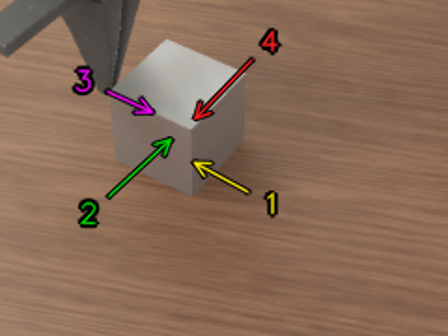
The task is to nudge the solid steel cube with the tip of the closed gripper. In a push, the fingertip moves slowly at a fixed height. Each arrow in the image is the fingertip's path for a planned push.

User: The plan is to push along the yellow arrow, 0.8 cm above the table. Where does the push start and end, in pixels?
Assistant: From (248, 192) to (194, 162)

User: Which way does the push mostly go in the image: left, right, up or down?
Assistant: left

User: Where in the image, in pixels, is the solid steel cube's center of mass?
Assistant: (179, 117)

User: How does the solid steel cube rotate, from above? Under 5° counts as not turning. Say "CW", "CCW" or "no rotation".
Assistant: CW
